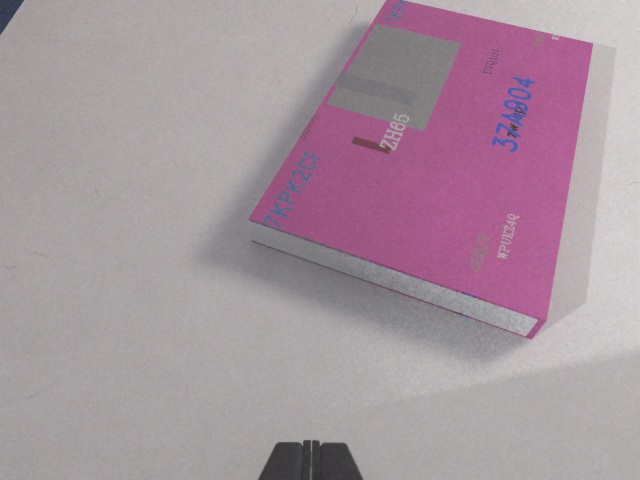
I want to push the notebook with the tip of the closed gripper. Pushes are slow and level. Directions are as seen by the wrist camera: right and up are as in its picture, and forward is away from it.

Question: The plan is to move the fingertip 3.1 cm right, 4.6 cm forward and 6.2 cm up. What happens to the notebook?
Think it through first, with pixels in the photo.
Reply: The push goes from (311, 465) to (403, 229).
In the photo, it goes mostly up.
The center of mass is at (443, 130).
The push's line passes through the center of mass.
Pushing up, through the center of mass, slides it with almost no turn.
Answer: It slides along with almost no turn.

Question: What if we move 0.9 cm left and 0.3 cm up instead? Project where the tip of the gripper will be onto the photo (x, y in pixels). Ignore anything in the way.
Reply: (274, 456)
